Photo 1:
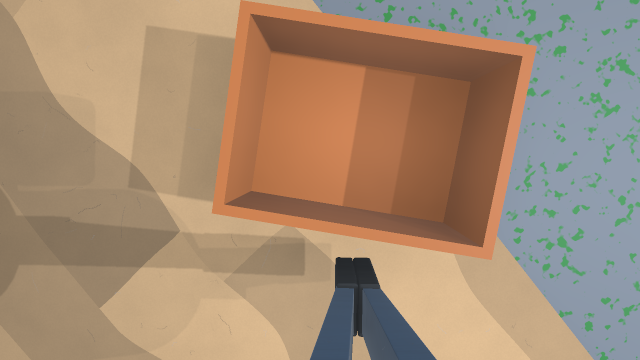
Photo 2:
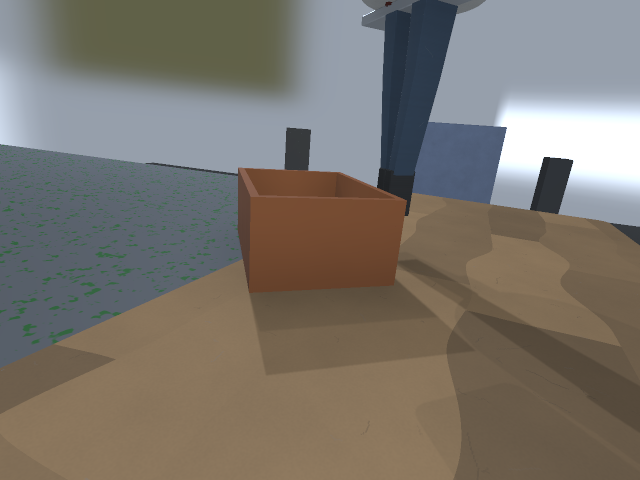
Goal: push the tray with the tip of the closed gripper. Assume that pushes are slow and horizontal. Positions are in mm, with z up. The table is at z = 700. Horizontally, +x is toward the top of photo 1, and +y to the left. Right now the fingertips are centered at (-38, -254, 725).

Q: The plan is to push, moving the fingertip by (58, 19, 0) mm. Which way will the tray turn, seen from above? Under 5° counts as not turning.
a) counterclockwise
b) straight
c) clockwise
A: c
